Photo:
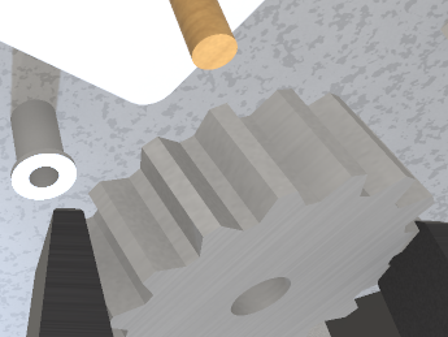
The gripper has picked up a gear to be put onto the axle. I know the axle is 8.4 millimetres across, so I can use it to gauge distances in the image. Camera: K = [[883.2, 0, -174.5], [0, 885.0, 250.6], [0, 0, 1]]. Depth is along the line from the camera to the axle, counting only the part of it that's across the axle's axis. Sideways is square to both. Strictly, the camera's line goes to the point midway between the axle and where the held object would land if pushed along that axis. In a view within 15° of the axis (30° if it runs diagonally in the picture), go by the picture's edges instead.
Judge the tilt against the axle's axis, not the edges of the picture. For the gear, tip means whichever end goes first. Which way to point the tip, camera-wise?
Away from the camera.

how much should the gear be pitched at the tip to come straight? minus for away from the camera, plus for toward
-12°

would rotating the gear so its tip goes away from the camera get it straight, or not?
yes

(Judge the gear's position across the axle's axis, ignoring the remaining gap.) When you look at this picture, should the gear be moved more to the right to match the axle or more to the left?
right

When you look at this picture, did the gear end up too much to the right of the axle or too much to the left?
left

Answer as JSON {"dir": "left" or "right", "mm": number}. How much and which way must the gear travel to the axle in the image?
{"dir": "right", "mm": 11.0}

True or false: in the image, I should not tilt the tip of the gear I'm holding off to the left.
True
